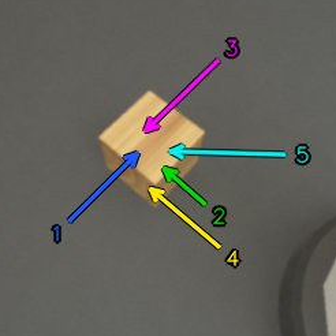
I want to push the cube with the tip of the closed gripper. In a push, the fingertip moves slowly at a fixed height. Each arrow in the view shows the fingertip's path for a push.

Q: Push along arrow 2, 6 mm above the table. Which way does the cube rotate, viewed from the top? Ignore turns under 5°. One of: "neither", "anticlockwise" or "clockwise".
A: neither
